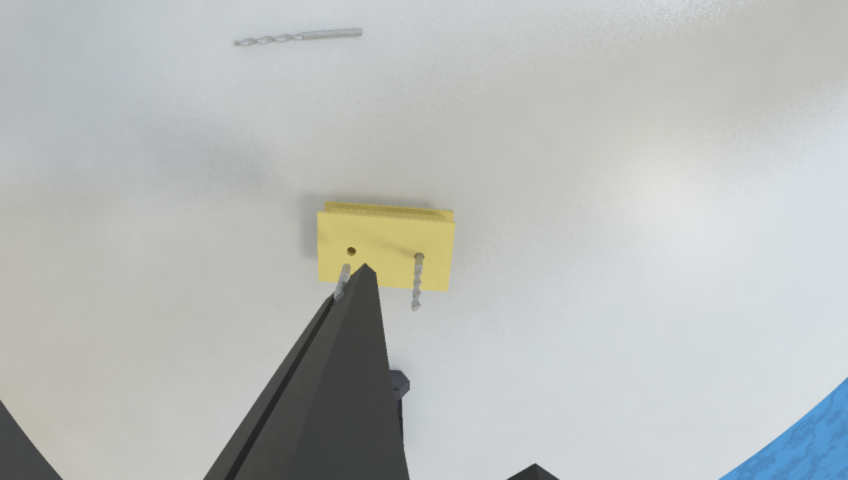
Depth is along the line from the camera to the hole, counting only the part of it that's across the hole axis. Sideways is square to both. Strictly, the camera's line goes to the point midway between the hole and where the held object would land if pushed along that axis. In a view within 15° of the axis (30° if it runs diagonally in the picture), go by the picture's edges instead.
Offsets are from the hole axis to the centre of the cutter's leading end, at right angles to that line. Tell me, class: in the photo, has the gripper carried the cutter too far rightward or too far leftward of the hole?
It has carried it too far rightward.
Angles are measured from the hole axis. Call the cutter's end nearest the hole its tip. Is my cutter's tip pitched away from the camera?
Yes.
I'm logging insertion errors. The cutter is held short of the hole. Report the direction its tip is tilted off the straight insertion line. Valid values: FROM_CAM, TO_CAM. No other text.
FROM_CAM
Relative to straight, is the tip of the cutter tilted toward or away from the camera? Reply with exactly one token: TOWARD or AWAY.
AWAY
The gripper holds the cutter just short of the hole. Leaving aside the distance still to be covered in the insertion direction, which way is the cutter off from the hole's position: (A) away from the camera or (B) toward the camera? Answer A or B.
B
